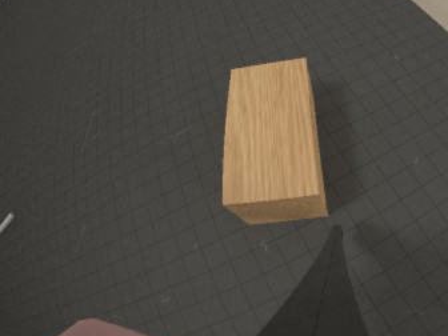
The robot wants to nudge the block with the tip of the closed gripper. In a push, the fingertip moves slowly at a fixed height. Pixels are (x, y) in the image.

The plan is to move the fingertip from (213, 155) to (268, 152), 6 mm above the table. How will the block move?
It slides along with almost no turn.
